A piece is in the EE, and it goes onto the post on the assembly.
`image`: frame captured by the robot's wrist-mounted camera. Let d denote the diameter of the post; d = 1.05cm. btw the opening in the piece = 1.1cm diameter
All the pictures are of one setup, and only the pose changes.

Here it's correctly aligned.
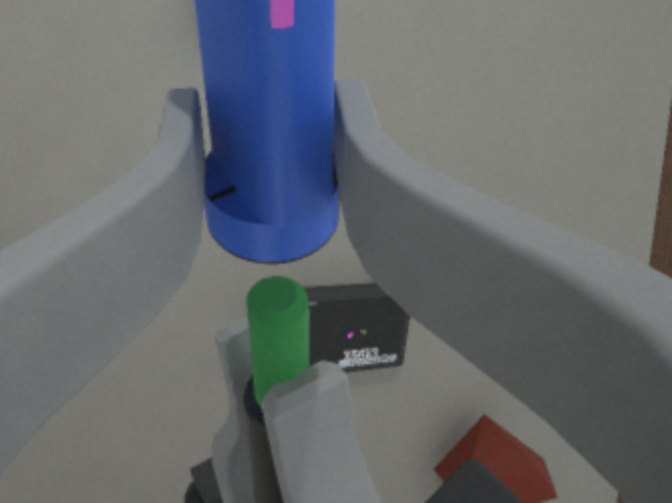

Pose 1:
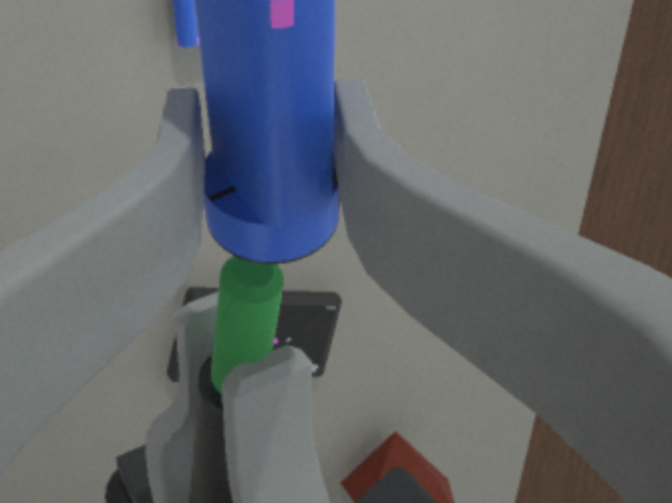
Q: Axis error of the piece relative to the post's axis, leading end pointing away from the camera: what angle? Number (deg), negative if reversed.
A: 2
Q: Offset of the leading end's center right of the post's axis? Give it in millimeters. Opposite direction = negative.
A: 2
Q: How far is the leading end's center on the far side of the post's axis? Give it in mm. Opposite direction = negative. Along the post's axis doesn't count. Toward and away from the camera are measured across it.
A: 1
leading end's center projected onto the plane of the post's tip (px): (264, 268)

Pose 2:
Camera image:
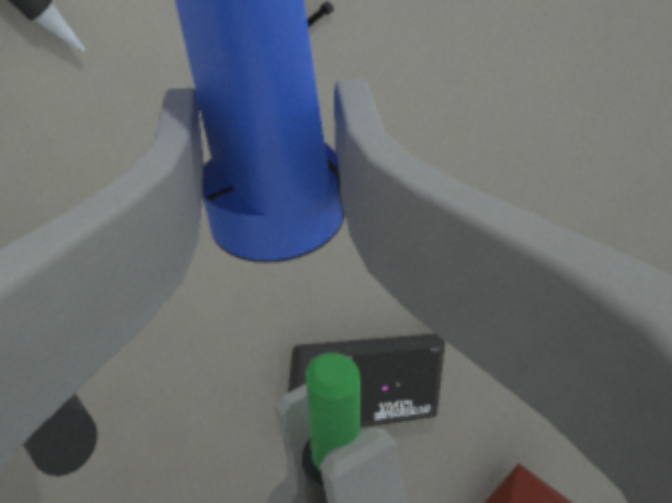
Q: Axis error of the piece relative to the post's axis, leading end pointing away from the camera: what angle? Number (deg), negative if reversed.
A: -6
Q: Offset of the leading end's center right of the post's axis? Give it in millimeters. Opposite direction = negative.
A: -7
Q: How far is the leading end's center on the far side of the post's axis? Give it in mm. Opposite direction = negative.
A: -9
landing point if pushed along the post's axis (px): (295, 411)

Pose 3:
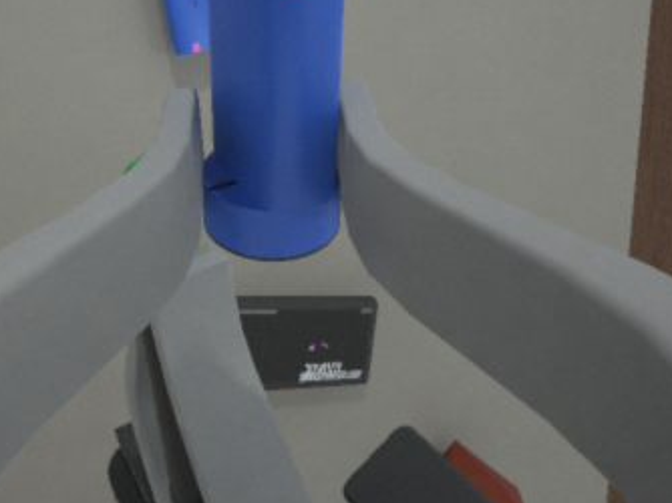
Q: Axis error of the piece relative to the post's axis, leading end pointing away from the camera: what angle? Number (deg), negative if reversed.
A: -6
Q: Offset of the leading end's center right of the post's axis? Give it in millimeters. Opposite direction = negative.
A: 18
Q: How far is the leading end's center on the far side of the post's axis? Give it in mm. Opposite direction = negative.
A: -21
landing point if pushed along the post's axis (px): (272, 235)

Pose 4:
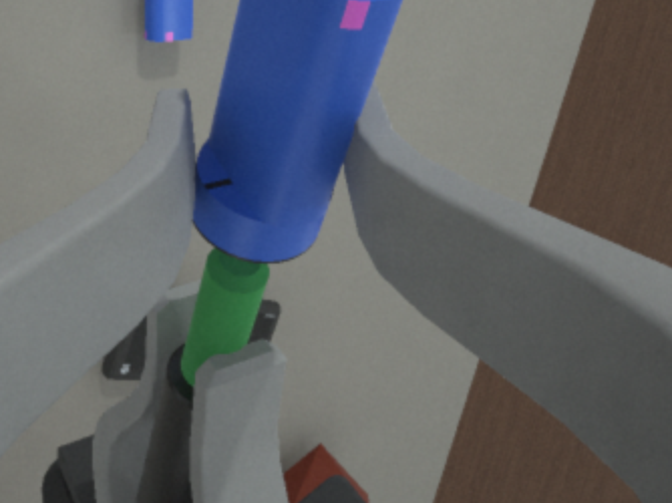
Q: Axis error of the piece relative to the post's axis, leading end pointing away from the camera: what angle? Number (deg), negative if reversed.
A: 0
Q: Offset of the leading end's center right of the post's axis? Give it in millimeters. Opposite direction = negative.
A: 0
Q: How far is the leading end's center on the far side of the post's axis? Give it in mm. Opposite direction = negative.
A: 0
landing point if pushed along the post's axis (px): (240, 259)

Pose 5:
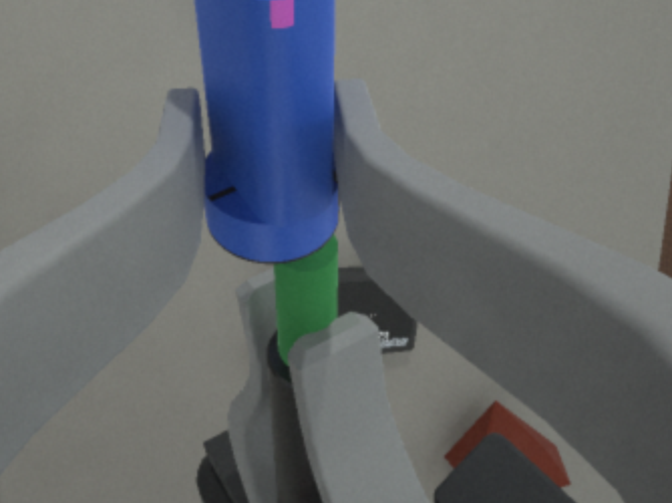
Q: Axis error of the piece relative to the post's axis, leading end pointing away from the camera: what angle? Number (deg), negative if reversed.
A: 0
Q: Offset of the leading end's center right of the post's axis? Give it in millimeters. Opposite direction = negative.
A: -5
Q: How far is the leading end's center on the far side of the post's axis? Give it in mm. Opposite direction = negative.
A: -1
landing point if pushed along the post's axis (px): (273, 243)

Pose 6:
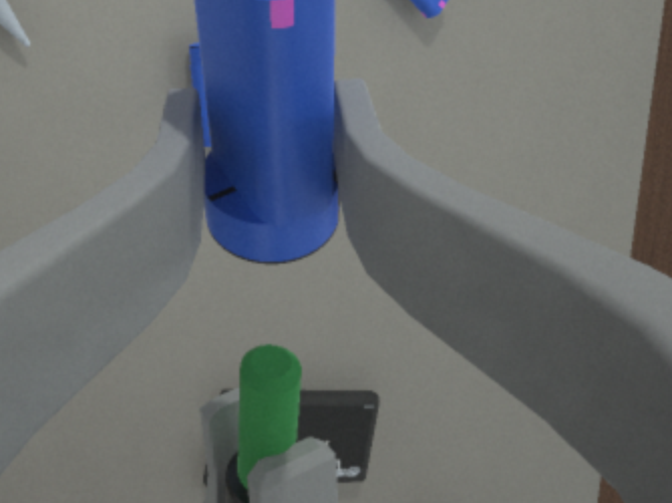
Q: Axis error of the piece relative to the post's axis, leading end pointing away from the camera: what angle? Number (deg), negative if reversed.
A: 8
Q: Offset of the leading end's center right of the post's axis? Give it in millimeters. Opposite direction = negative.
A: -1
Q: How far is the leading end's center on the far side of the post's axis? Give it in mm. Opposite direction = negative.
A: 3
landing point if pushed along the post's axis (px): (266, 346)

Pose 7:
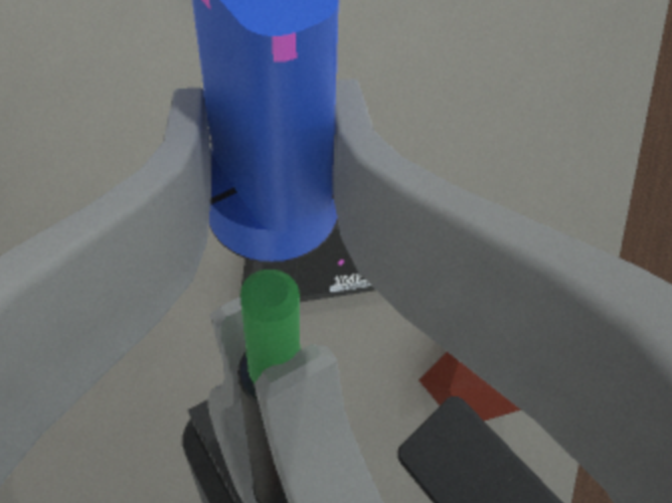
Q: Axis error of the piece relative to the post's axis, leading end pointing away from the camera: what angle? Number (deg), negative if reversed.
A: 0
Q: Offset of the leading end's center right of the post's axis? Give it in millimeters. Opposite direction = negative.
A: 1
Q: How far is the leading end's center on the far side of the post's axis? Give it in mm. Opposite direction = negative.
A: 1
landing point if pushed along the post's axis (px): (276, 286)
